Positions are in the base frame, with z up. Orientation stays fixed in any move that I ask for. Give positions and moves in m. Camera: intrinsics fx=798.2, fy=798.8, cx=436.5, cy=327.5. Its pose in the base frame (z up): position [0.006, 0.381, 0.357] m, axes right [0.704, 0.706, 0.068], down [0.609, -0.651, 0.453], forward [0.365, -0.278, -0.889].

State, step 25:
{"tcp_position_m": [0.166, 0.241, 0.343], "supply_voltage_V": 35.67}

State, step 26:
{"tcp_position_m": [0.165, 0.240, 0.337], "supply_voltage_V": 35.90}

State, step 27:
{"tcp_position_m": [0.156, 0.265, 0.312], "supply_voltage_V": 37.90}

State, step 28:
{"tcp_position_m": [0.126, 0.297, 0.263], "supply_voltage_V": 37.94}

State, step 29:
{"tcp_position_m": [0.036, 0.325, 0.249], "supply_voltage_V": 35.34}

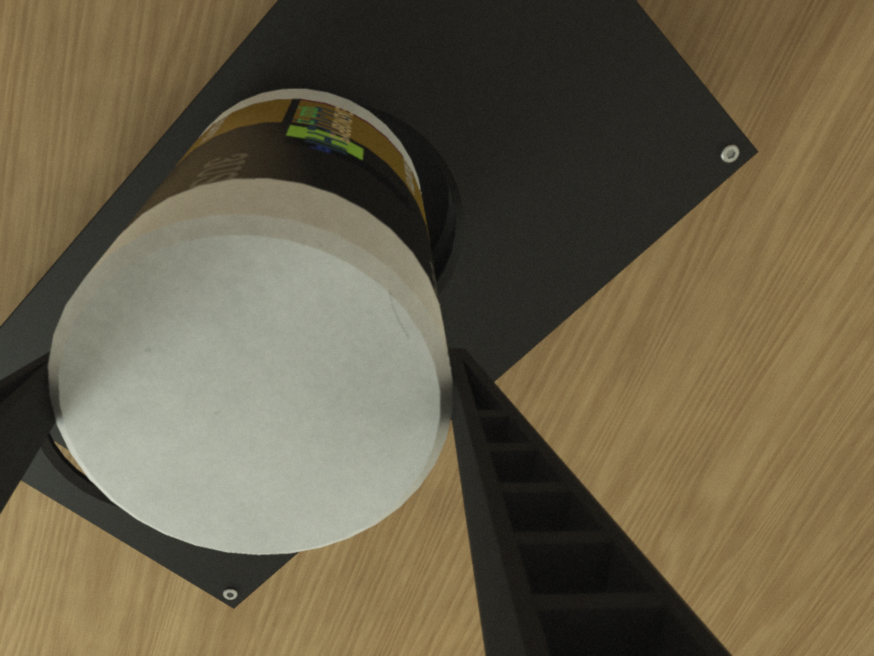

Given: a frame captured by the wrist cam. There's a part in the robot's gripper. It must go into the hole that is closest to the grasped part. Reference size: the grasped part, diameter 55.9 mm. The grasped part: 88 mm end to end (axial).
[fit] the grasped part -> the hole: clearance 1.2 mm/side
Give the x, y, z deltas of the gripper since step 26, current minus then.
[-0.129, 0.085, -0.088]

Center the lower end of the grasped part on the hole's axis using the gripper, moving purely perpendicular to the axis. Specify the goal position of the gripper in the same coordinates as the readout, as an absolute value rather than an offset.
[0.047, 0.325, 0.249]

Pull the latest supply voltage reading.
35.34 V

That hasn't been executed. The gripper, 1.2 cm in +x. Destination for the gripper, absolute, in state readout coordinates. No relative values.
[0.048, 0.325, 0.249]
